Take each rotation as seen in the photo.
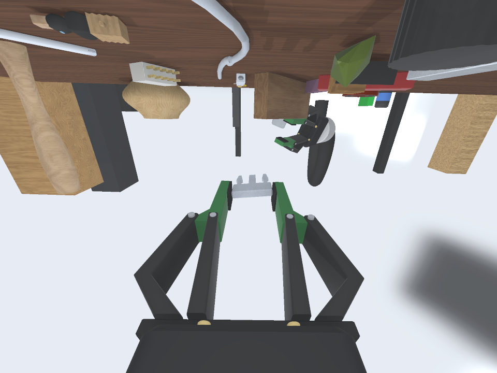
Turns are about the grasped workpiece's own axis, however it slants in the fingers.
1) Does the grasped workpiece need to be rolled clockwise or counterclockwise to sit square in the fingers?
Clockwise
